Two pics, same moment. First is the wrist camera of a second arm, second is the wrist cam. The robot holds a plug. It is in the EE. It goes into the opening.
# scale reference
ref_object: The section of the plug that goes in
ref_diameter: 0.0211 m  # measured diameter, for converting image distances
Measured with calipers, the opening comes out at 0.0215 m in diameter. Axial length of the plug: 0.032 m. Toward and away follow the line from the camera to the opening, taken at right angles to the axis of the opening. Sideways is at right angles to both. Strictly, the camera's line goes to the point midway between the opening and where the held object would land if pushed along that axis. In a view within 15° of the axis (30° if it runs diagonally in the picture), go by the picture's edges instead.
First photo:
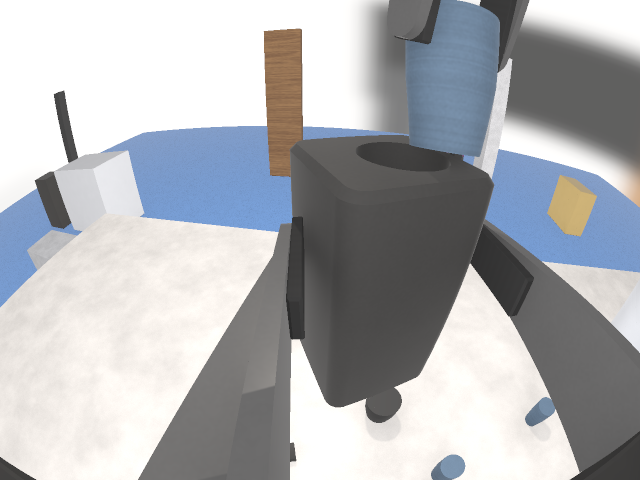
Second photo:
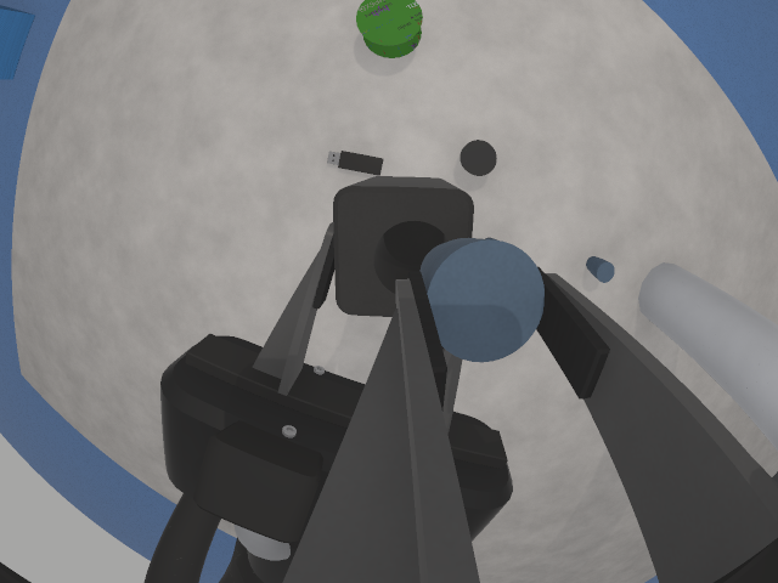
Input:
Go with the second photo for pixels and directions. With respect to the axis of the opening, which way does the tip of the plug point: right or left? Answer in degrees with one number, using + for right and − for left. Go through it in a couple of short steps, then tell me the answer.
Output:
Tip at (451, 274)
30 mm back along its center line: (485, 300)
If it were straight, that would be at (467, 324)
The difference has a component of 21.0 px right
At about 5.39 px/mm, that's 21.0 / 5.39 = 3.9 mm
Its back end leans asin(3.9 / 30) = 7° that way, so its tip points left
Answer: -7

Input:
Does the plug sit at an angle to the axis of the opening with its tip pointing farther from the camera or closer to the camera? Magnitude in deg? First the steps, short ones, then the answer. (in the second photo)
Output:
Tip at (451, 274)
30 mm back along its center line: (485, 300)
If it were straight, that would be at (467, 324)
The difference has a component of 19.0 px closer to the camera
At about 4.94 px/mm, that's 19.0 / 4.94 = 3.8 mm
Its back end leans asin(3.8 / 30) = 7° that way, so its tip points farther from the camera
Answer: 7 degrees farther

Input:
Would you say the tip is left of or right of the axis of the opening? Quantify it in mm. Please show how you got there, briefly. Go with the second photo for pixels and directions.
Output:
Tip at (451, 274), opening at (414, 260)
Gap along the axis ≈ 1.7 mm
Pushed straight in, it lands at (450, 272)
Its miss has a component of 34.5 px right
Scale that way ≈ 3.75 px/mm
Offset = 34.5 / 3.75 = 9.2 mm
Answer: 9.2 mm right

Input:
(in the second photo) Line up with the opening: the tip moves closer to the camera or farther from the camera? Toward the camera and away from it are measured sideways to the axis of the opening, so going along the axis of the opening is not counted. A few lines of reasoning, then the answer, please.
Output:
The second photo: tip at (451, 274), opening at (414, 260)
The first photo: tip at (444, 149), opening at (403, 154)
Let g be the gap along the axis, d the offset away from the second photo's camera, and s the offset to the right in the second photo
s ≈ 9.2 mm
In the second photo it looks 3.4 mm out along the axis: 0.27 g + 0.95 d - 0.17 s = 3.4
In the first photo it looks 2.7 mm out along the axis: 0.96 g - 0.17 d + 0.2 s = 2.7
Solving: g = 1.7 mm, d = 4.7 mm
Answer: closer
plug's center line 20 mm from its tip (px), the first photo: (451, 65)
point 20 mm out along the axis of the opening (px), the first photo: (411, 64)
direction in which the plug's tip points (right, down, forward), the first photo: [-0.04, 0.92, 0.39]
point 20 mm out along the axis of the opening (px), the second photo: (413, 286)
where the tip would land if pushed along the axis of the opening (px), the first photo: (443, 156)

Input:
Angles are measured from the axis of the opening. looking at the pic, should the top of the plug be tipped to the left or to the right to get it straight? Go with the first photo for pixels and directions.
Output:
right

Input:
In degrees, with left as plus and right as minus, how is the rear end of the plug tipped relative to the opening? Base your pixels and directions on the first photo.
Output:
+2°
